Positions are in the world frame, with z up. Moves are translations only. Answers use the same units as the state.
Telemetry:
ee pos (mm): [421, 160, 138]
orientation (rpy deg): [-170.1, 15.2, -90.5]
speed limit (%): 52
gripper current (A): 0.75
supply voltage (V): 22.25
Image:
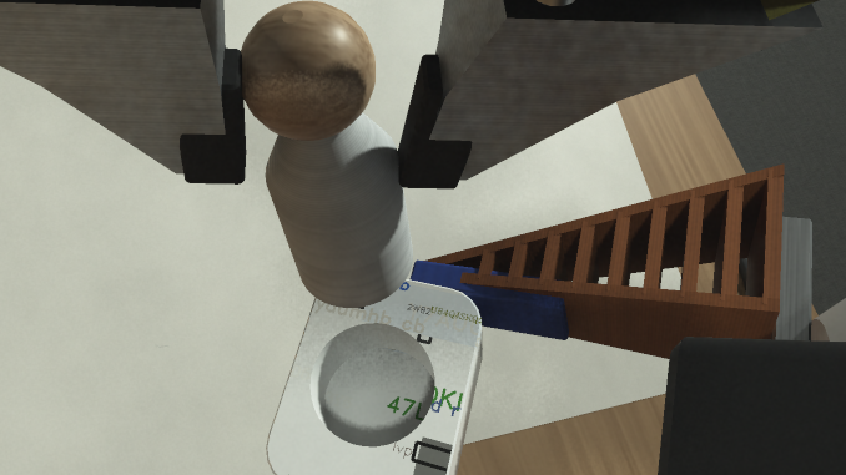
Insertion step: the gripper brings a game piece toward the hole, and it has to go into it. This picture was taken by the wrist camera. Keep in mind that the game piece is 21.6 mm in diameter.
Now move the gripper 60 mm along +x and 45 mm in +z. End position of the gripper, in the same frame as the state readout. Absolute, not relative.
[481, 160, 183]
